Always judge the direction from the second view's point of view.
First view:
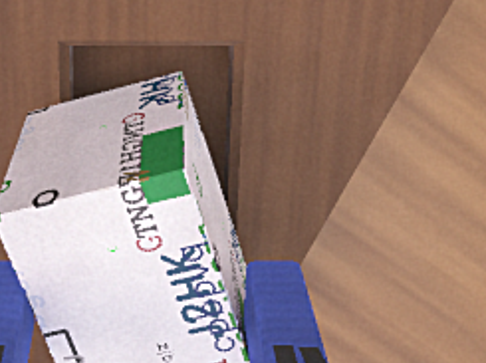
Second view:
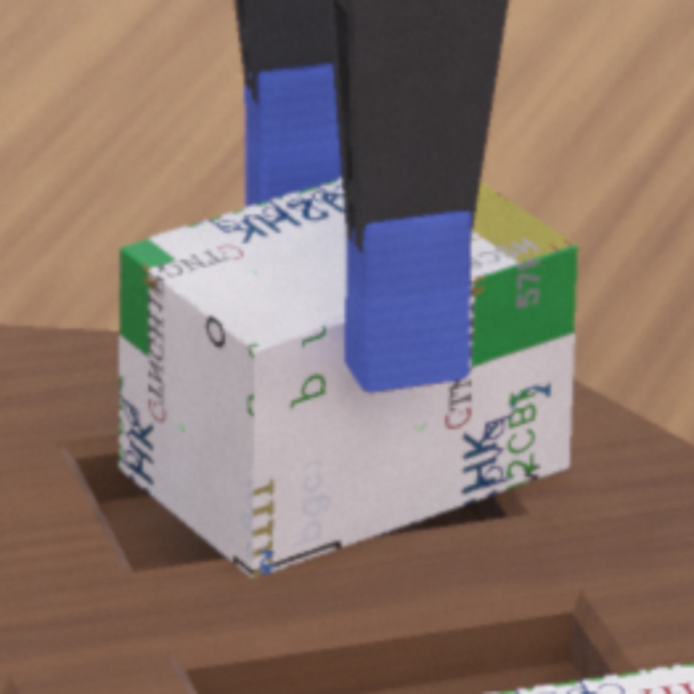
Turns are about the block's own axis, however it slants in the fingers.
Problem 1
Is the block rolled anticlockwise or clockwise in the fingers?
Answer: anticlockwise

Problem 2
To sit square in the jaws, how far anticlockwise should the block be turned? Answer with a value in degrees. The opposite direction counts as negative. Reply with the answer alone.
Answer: -18

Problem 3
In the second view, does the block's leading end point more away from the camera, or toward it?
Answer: away
